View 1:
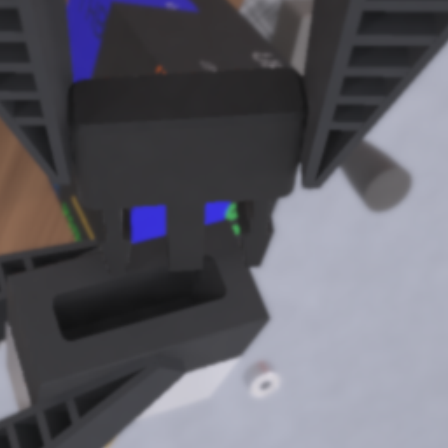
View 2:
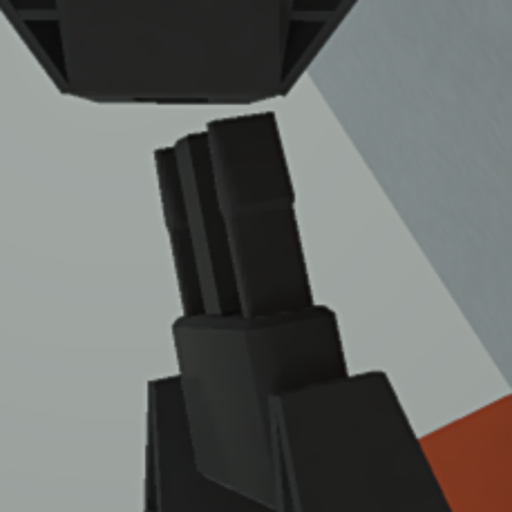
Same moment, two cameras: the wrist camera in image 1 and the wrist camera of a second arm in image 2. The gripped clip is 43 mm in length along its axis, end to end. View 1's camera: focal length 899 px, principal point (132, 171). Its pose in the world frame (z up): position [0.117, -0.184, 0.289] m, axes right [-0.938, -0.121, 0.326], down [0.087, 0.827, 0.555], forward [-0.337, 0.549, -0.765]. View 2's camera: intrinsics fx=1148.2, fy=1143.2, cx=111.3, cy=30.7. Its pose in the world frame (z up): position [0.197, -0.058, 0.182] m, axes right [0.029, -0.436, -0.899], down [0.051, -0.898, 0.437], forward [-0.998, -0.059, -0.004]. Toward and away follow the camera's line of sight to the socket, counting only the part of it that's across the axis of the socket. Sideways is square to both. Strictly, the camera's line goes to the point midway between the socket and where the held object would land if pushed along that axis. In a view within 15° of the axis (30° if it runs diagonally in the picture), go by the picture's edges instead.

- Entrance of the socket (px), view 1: (140, 296)
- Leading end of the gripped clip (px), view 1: (183, 253)
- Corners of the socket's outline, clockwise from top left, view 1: (49, 296), (212, 252), (229, 296), (63, 343)
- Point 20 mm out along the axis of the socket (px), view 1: (157, 252)
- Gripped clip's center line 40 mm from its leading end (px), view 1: (186, 107)
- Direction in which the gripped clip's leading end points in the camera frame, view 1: [0.04, 0.60, 0.80]
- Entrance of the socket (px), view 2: (173, 100)
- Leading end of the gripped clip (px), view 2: (208, 132)
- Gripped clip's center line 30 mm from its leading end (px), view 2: (256, 377)
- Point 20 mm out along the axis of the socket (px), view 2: (172, 273)
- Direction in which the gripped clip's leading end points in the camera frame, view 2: [-0.17, -0.96, 0.20]
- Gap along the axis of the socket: 3.8 mm
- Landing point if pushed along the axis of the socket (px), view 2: (208, 102)
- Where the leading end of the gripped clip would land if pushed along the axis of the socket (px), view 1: (180, 261)
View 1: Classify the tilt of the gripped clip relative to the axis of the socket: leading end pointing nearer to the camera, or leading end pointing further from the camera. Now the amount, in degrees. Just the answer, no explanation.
Nearer, 4°
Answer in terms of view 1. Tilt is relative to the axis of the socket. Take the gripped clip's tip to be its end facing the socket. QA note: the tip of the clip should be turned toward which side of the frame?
Left
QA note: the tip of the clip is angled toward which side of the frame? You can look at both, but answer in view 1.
Right
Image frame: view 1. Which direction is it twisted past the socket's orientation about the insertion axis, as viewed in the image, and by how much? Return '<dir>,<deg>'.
clockwise,16
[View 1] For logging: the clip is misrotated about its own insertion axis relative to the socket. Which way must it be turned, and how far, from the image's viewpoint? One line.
counterclockwise 16 degrees
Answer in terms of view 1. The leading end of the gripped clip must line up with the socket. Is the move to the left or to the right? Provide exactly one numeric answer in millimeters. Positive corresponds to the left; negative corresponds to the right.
+4.2
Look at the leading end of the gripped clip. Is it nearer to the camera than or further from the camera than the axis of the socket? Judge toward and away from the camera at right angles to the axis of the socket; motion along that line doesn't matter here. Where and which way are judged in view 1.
Further
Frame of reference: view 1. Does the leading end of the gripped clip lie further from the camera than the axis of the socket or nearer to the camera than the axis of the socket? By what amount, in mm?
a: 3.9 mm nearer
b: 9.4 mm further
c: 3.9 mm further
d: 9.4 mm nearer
b
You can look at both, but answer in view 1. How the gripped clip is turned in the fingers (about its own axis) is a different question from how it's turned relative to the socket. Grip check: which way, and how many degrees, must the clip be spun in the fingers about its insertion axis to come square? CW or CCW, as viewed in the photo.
CW 6°
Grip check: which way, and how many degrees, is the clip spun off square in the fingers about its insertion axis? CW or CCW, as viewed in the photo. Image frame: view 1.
CCW 6°
